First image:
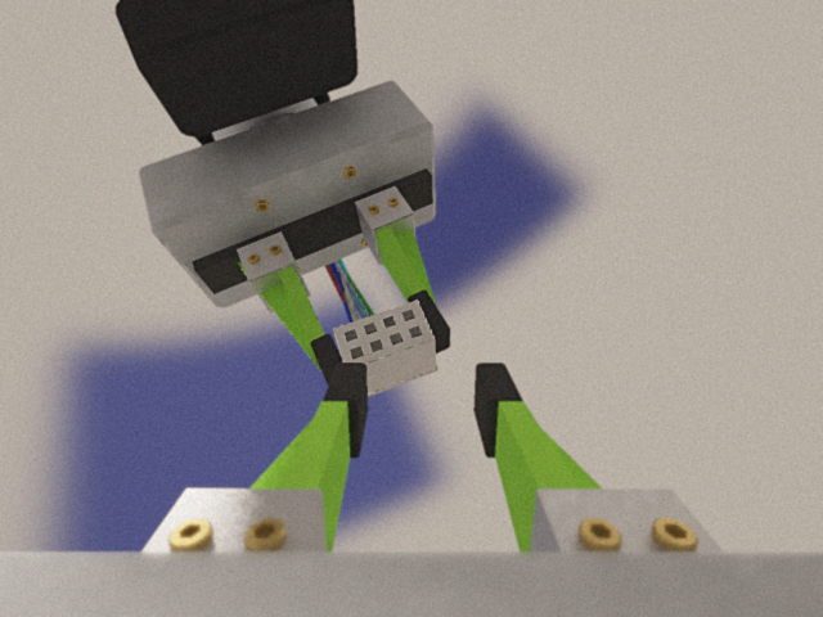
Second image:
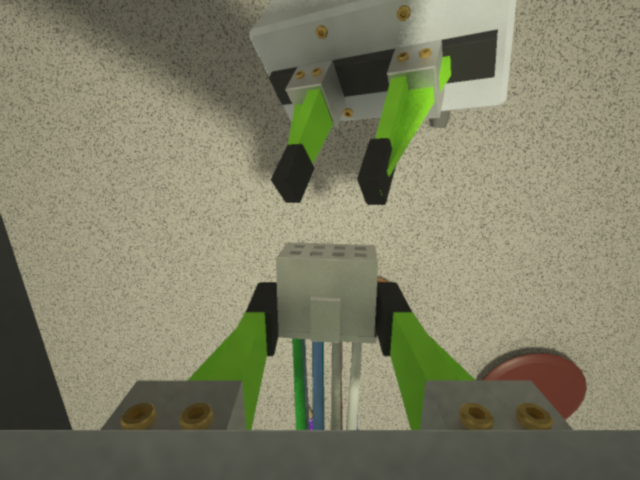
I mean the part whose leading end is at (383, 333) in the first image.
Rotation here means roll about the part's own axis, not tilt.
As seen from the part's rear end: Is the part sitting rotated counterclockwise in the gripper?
yes

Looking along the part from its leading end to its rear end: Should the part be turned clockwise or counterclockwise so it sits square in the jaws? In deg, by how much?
counterclockwise, 6°
